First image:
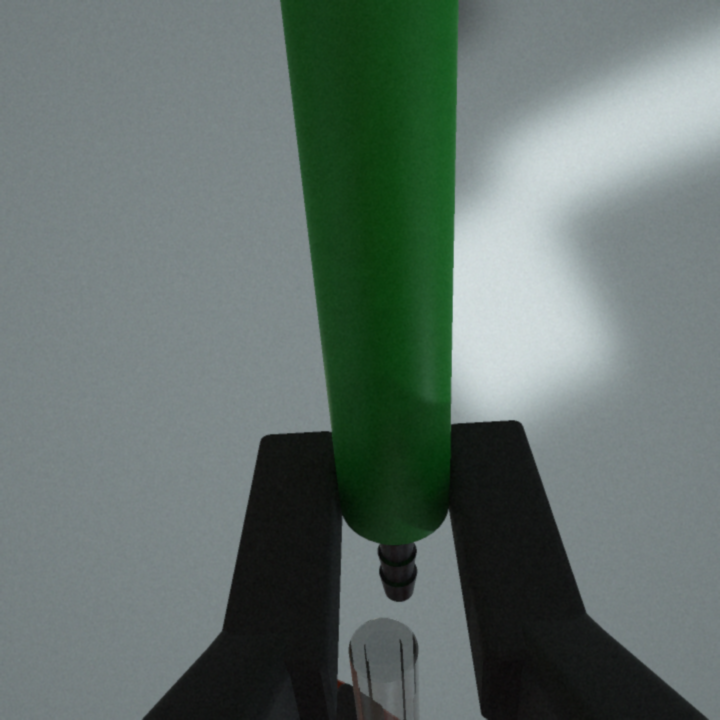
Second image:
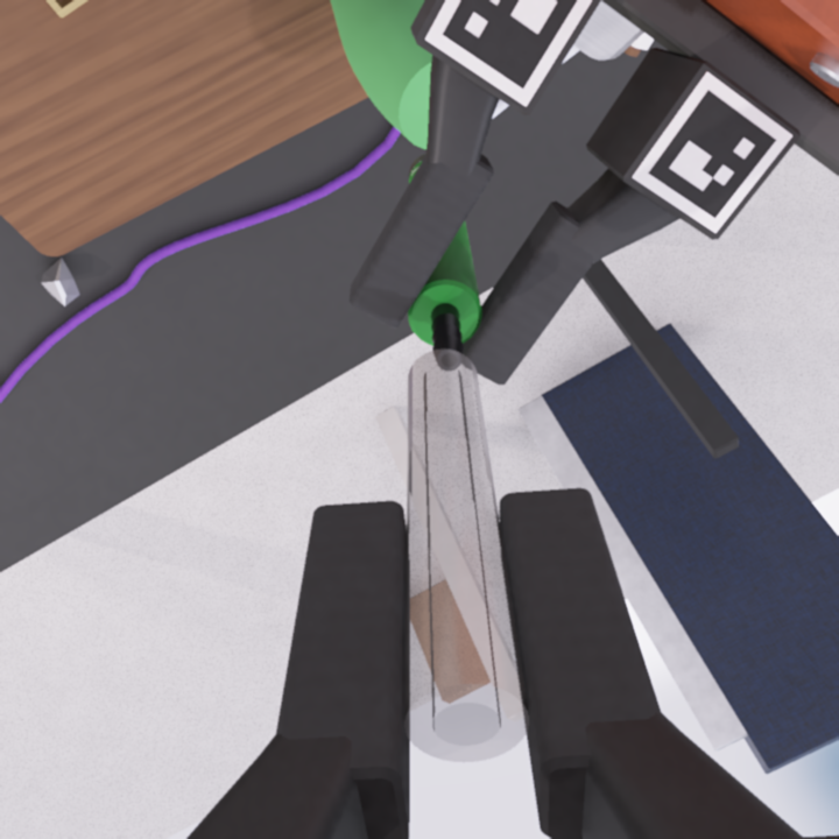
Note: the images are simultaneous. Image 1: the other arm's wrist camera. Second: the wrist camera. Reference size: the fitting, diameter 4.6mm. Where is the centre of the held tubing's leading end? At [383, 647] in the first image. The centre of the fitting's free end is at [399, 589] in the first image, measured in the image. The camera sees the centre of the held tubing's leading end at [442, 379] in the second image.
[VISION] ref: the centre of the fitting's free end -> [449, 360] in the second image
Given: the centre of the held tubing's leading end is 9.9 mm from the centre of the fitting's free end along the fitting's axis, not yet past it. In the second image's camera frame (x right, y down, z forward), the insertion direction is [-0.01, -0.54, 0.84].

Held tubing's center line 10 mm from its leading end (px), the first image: [386, 688]
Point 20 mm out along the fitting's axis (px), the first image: [403, 678]
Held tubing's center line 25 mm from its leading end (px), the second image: [451, 501]
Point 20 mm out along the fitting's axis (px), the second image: [456, 439]
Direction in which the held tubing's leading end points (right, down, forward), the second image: [-0.01, -0.54, 0.84]
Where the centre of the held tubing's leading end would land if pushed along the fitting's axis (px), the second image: [440, 344]
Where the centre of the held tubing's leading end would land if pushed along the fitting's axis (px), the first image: [379, 600]
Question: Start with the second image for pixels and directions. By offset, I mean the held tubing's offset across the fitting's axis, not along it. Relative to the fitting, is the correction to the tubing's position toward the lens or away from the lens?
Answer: Away from the lens
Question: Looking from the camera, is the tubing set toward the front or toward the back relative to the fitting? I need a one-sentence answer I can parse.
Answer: It is set toward the front.
